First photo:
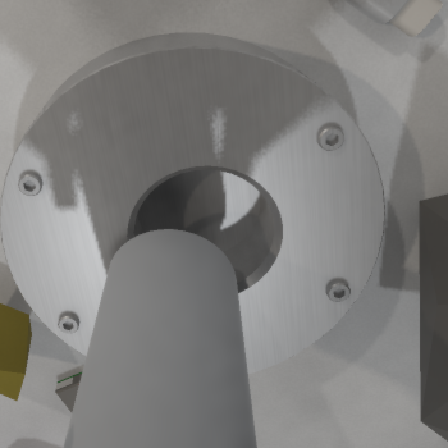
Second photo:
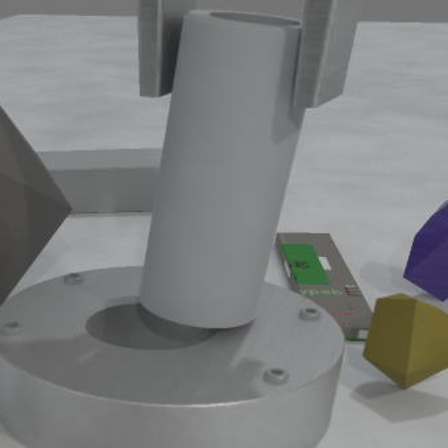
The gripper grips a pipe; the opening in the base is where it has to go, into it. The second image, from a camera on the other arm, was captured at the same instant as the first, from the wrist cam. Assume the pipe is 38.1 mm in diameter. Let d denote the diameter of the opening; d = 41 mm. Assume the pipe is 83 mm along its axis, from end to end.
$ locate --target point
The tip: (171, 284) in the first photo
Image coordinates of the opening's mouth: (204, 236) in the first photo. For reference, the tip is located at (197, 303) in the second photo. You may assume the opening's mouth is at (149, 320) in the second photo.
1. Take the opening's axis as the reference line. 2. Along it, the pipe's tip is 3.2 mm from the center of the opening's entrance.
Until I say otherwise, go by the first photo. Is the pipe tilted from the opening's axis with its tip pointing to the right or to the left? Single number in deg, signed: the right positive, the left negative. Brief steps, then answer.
Tip at (171, 284)
30 mm back along its center line: (165, 365)
If it were straight, that would be at (176, 361)
The difference has a component of 11.4 px to the left
At about 4.17 px/mm, that's 11.4 / 4.17 = 2.7 mm
Its back end leans asin(2.7 / 30) = 5° that way, so its tip points to the right
Final answer: +5
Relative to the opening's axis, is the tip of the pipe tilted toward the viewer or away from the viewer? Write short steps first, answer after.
Tip at (171, 284)
30 mm back along its center line: (165, 365)
If it were straight, that would be at (176, 361)
The difference has a component of 3.0 px away from the viewer
At about 3.28 px/mm, that's 3.0 / 3.28 = 0.9 mm
Its back end leans asin(0.9 / 30) = 2° that way, so its tip points toward the viewer
Final answer: toward
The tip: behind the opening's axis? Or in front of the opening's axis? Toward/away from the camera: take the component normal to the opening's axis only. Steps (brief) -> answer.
The first photo: tip at (171, 284), opening at (204, 236)
The second photo: tip at (197, 303), opening at (149, 320)
Let g be the gap along the axis, d the offset away from the first photo's camera, and s the offset to the right in the first photo
s ≈ -11.4 mm
In the first photo it looks 11.8 mm out along the axis: 0.53 g + 0.85 d + 0.06 s = 11.8
In the second photo it looks 6.1 mm out along the axis: 0.92 g + 0.36 d + 0.13 s = 6.1
Solving: g = 3.3 mm, d = 12.6 mm
Final answer: behind
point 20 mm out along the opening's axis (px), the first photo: (212, 278)
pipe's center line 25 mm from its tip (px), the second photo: (212, 228)
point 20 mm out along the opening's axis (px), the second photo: (153, 260)
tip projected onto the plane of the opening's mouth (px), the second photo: (196, 313)
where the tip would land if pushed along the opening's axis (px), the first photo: (170, 277)
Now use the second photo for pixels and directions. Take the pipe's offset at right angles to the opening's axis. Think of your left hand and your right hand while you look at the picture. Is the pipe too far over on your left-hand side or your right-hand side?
It's too far over on the right-hand side.
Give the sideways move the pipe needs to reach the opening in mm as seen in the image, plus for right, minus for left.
-14.8 mm
